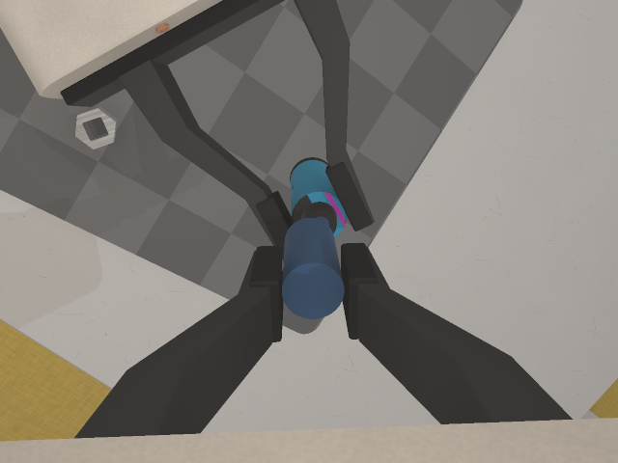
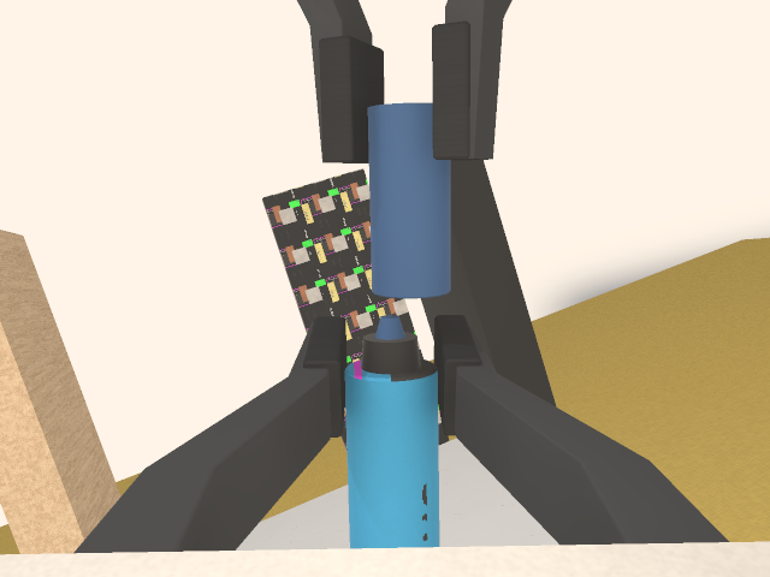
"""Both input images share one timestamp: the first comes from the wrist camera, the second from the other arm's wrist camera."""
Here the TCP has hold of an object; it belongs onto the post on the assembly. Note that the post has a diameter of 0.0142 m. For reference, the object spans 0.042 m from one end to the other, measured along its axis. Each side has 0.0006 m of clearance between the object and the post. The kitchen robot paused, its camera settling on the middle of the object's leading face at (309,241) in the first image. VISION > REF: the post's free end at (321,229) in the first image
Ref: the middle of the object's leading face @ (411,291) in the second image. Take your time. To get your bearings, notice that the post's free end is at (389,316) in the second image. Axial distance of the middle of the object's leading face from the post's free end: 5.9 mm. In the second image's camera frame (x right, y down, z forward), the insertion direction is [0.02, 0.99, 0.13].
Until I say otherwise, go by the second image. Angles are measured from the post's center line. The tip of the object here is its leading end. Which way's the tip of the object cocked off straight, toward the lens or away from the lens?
Away
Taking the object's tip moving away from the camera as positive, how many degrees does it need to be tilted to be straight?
-3°
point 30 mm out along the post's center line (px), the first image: (327,263)
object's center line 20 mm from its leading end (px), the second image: (410,205)
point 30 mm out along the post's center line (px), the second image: (387,187)
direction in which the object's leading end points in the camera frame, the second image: [0.02, 0.98, 0.17]
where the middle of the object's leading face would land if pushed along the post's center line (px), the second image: (411,316)
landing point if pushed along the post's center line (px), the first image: (308,235)
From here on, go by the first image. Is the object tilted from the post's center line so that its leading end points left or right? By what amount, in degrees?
1° right
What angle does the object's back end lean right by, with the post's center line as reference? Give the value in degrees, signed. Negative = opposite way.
-1
